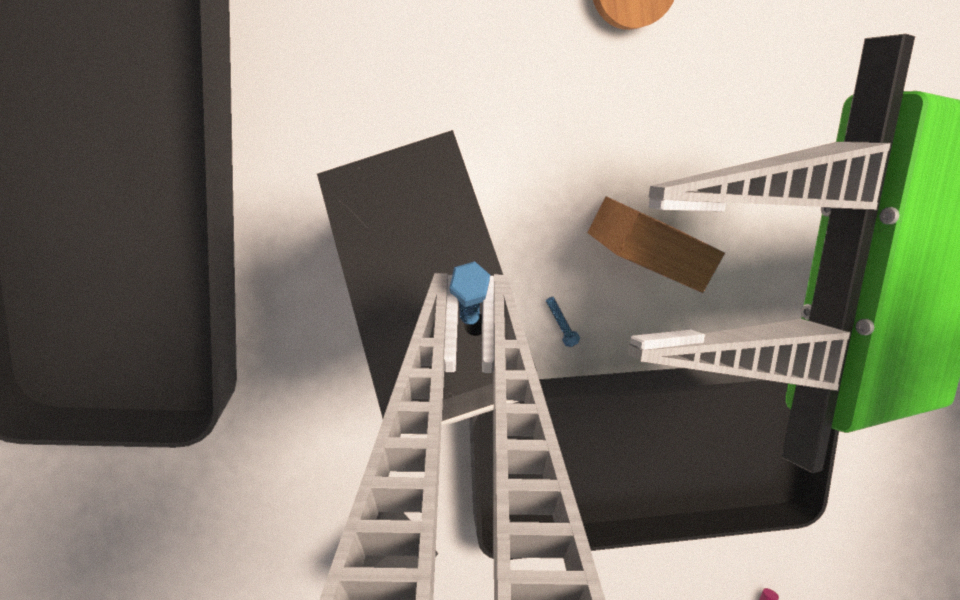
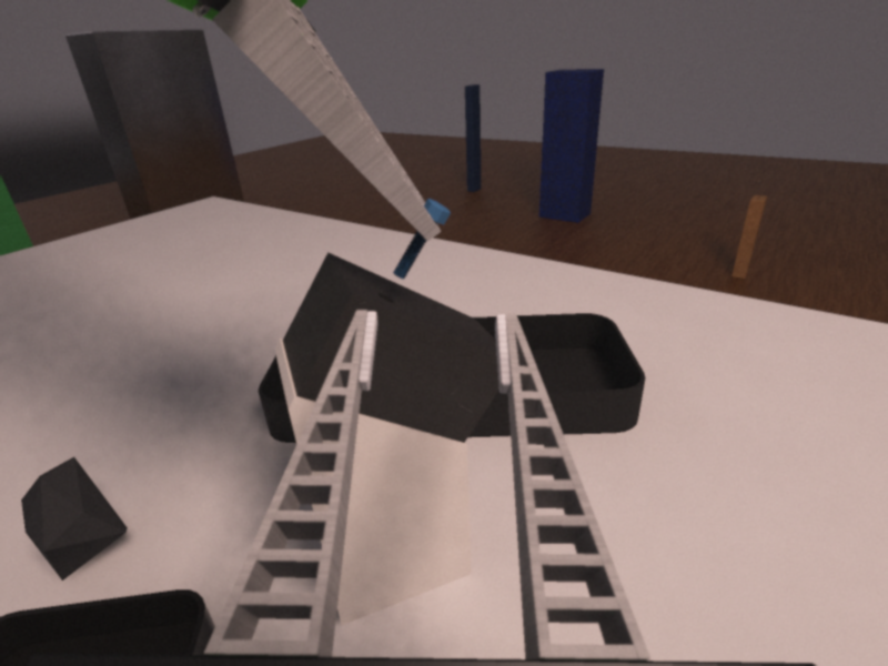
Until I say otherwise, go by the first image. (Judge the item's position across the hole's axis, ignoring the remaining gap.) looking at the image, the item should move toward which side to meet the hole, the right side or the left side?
the right side
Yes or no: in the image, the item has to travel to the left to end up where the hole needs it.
No
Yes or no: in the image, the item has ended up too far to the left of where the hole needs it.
Yes
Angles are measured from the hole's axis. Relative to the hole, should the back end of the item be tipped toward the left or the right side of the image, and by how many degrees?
Toward the left side, 5 degrees
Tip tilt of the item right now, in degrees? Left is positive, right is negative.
+5°
